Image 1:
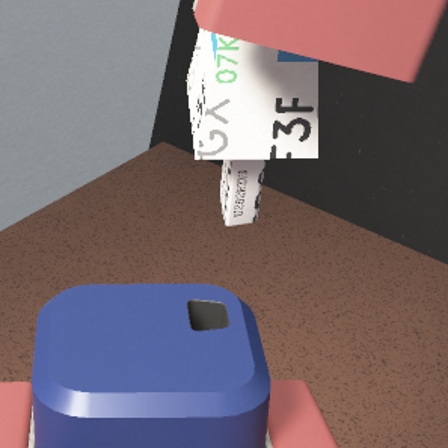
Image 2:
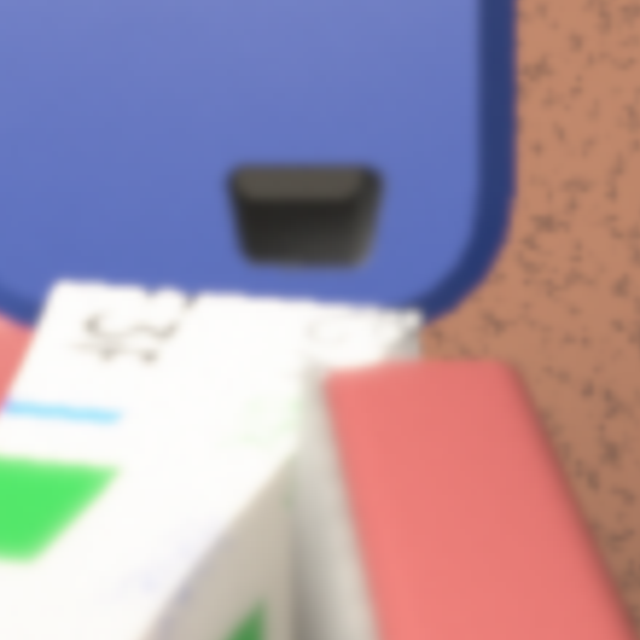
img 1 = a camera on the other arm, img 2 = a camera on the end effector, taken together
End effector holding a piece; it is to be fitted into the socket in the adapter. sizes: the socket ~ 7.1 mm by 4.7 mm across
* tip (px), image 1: [238, 209]
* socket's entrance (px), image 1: [208, 314]
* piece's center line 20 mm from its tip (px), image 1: [255, 65]
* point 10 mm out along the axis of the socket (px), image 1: [211, 244]
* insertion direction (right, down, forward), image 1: [0.02, 0.87, 0.50]
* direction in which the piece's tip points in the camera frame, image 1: [0.03, 0.71, 0.71]
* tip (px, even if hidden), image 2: [315, 368]
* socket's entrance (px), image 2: [305, 216]
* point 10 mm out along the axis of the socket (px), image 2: [311, 271]
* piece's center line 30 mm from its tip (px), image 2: [115, 596]
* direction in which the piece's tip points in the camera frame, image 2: [0.37, -0.14, 0.92]
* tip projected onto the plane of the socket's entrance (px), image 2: [305, 279]
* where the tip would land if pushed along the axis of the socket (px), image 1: [231, 314]
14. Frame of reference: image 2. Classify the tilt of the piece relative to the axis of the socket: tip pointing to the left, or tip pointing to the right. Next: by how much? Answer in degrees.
right, 15°
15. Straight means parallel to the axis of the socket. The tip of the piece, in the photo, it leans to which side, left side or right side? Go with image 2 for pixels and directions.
right
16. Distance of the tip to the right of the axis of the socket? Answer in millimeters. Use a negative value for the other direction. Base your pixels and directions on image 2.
0
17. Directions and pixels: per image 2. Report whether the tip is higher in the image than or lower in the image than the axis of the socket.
lower
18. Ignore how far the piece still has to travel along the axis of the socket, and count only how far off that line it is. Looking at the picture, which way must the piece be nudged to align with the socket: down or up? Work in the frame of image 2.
Up
